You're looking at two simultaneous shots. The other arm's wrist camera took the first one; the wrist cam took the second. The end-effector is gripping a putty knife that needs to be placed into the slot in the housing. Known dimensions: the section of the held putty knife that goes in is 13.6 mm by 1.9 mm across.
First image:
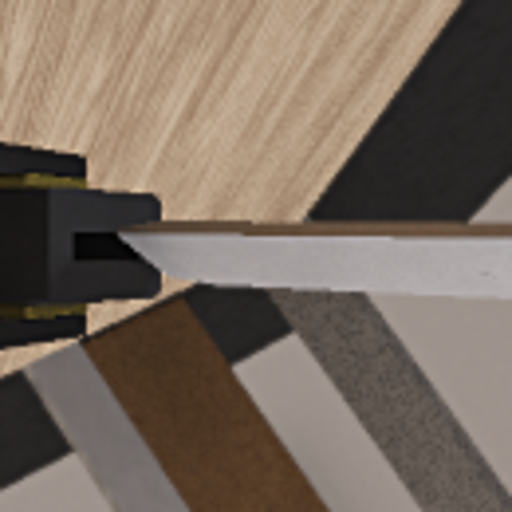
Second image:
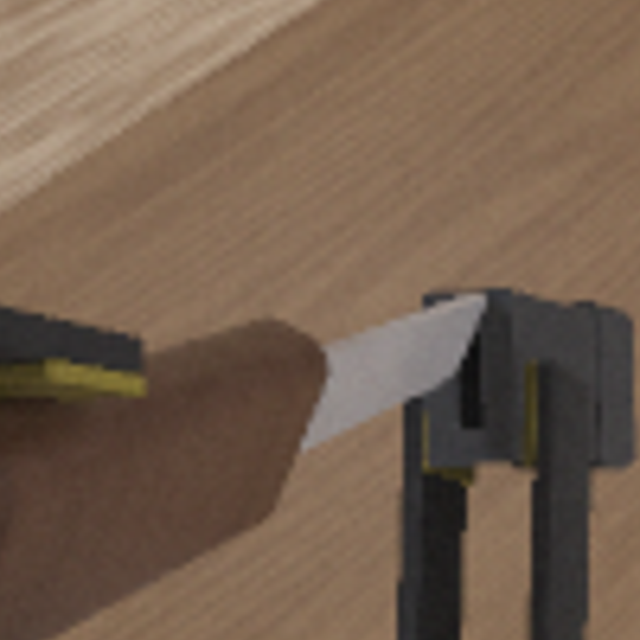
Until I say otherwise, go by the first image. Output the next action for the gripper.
Tilt the putty knife's rear end 11 degrees away from the camera, pivoting on its tip. Roll it 29 degrees counterclockwise, as seen from its rear end. Shift the putty knife 0.9 mm up in the image and 6.7 mm towards the camera. Then push it straight in.
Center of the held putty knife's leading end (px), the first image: (143, 252)
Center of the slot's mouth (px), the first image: (108, 246)
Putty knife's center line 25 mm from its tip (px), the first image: (295, 256)
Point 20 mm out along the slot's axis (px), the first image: (246, 246)
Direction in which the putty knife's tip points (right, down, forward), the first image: [-0.71, -0.02, 0.70]
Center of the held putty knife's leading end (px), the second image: (470, 332)
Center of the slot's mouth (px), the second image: (468, 377)
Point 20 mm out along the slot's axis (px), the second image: (419, 372)
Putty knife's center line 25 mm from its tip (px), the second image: (413, 356)
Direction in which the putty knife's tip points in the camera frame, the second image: [0.46, -0.23, 0.86]
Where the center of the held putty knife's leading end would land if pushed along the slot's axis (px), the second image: (472, 332)
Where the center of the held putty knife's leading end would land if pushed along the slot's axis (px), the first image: (136, 252)

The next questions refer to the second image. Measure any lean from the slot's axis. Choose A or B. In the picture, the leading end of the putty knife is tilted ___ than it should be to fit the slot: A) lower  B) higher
B

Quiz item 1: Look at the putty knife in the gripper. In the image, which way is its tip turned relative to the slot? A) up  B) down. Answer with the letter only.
A
